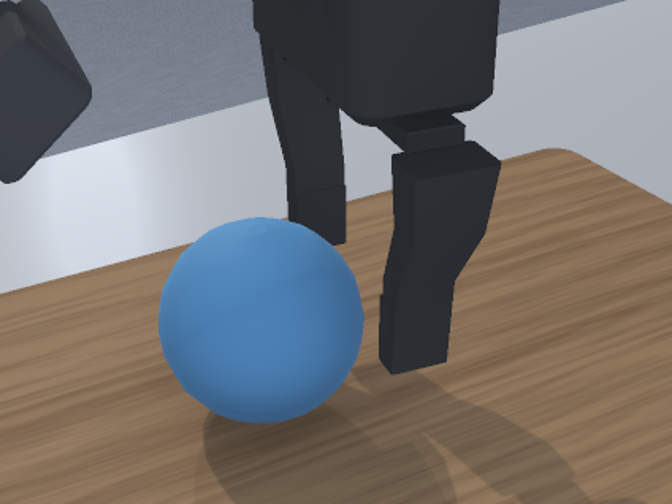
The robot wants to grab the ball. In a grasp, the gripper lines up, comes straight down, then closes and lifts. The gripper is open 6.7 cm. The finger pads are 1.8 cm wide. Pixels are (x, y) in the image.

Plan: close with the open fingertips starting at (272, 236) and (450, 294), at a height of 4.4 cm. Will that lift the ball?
No.
